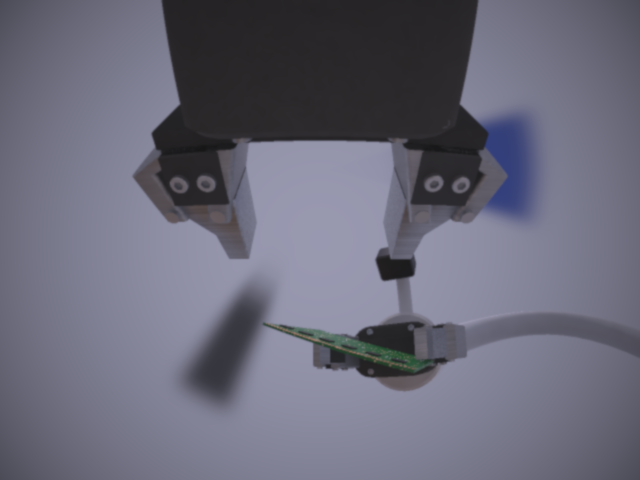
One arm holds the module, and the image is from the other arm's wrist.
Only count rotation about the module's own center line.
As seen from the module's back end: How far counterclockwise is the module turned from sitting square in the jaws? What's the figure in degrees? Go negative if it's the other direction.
18

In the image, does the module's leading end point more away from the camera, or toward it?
toward

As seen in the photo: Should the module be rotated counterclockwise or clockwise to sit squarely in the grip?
counterclockwise

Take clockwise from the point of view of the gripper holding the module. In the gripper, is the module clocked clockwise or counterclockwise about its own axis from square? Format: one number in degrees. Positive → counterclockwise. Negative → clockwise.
18

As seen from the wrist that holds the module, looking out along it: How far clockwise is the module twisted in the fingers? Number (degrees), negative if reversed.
-18
